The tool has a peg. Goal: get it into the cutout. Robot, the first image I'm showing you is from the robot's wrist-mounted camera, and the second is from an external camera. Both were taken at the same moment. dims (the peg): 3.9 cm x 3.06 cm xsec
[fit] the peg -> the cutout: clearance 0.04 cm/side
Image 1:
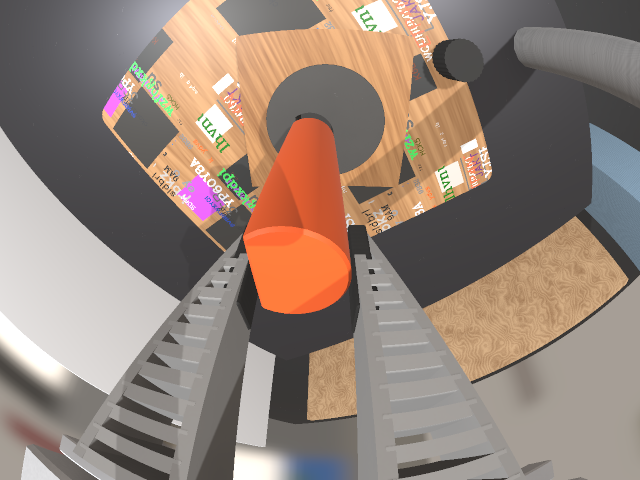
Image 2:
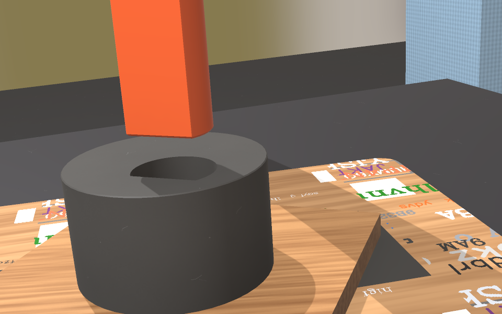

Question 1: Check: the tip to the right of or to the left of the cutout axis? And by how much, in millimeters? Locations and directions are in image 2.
0 mm
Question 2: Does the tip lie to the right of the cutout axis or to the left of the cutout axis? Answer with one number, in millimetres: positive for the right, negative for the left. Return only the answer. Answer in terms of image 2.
0
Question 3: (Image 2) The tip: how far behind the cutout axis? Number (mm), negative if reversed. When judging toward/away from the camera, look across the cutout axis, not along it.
0
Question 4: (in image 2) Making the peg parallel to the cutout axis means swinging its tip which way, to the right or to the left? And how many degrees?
0°
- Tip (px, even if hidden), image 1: (308, 141)
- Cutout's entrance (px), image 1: (309, 135)
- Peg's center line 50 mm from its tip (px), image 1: (304, 166)
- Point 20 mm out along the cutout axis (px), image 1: (308, 142)
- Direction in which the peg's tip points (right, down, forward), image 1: [0.01, -0.63, 0.77]
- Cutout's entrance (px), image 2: (173, 169)
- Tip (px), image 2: (170, 131)
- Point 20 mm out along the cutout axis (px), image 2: (169, 127)
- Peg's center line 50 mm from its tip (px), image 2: (159, 17)
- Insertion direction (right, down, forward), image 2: [0.06, 0.95, 0.30]
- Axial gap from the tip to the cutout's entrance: 18 mm
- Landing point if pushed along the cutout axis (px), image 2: (174, 169)
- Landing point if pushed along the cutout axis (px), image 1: (310, 135)
